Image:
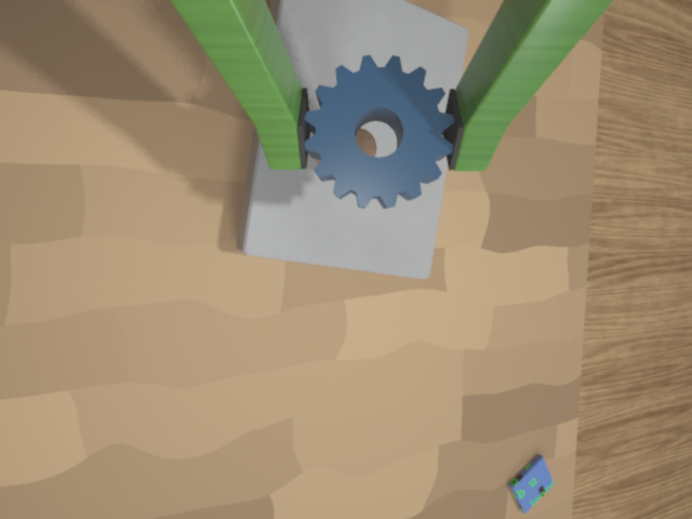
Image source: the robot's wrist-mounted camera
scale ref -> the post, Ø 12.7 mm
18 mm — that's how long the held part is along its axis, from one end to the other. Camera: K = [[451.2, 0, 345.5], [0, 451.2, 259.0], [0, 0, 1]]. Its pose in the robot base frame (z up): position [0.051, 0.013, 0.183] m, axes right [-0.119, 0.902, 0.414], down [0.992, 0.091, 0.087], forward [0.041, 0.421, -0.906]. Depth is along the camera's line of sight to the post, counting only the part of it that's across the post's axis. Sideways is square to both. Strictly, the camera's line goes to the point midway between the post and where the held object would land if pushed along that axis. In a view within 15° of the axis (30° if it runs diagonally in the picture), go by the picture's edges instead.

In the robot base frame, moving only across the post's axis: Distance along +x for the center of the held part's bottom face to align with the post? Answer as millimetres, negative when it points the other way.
0

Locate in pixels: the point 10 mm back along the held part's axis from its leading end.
[377, 137]

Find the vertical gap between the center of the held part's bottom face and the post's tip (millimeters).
10

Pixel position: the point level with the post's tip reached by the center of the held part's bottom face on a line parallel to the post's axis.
[361, 147]

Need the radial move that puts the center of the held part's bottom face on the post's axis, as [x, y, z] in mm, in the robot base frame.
[-0.2, 0.0, 0.0]

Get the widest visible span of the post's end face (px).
32

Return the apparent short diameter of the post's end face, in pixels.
28

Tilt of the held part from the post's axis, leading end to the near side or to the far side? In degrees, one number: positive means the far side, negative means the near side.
24

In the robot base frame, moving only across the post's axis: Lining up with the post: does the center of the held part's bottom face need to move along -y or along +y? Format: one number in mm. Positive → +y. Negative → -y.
0

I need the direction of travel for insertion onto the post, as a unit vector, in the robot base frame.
[0.00, 0.00, -1.00]

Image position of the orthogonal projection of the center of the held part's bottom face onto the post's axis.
[375, 142]

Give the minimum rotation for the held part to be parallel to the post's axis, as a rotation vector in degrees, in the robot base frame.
[-25, -3, 0]

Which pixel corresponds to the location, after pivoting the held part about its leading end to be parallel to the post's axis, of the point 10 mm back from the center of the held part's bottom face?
[391, 138]

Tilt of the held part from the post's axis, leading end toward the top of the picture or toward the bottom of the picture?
down

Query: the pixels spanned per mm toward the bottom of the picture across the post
3.0

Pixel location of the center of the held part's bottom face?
[375, 143]

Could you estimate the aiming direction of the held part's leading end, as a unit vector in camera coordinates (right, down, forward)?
[0.01, -0.09, 1.00]

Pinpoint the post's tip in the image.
[361, 146]
